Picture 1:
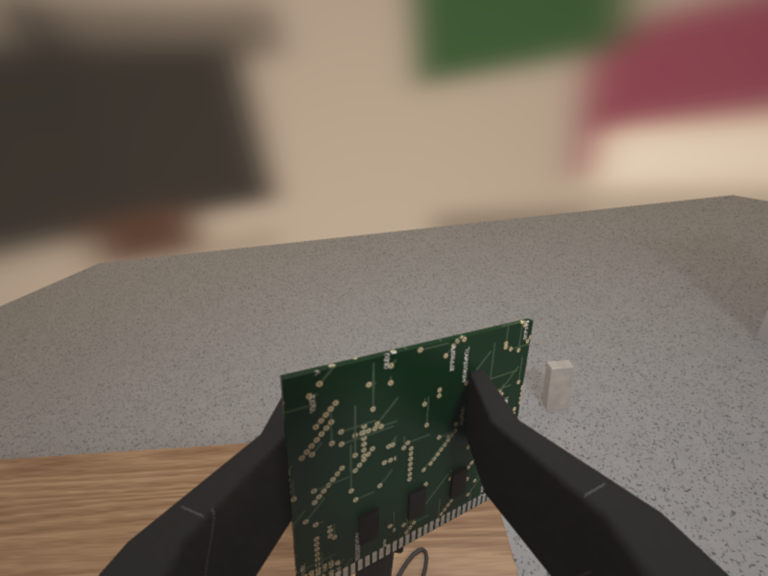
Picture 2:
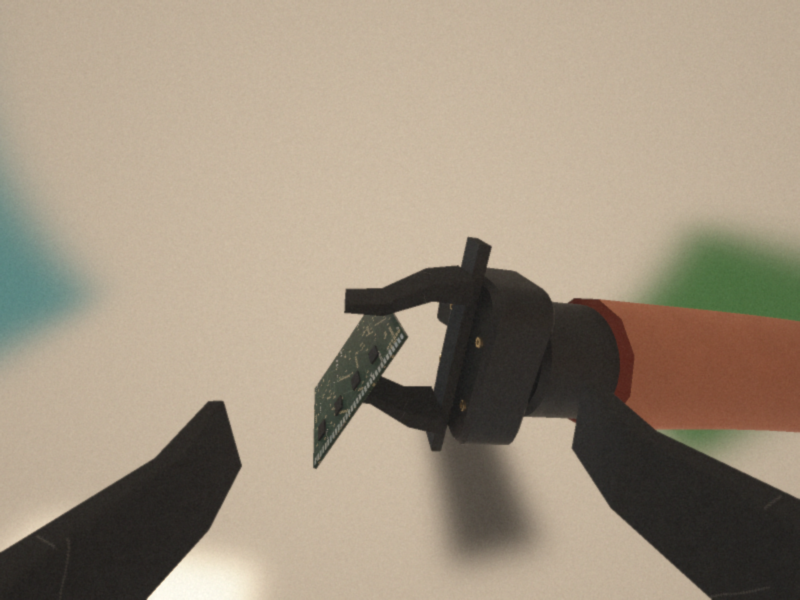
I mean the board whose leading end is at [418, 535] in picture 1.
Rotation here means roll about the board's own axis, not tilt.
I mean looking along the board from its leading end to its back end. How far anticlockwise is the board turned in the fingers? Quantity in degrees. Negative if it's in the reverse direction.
-27
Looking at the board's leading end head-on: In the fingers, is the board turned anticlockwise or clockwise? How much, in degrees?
27° clockwise
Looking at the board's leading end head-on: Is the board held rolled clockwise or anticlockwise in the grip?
Clockwise
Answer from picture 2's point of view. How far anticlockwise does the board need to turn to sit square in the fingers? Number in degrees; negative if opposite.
+27
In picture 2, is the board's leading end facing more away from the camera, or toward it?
Toward
